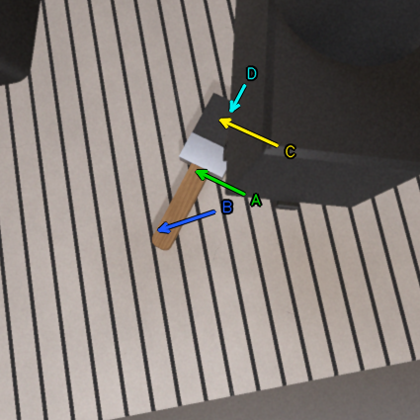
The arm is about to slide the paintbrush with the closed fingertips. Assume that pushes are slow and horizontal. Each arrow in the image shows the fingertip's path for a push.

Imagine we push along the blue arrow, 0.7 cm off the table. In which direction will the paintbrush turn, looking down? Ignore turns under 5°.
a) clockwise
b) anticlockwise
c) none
a

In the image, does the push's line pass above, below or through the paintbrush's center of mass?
Below it

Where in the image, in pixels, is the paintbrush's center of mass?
(204, 162)

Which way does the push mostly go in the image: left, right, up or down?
left

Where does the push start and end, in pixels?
From (214, 211) to (159, 230)
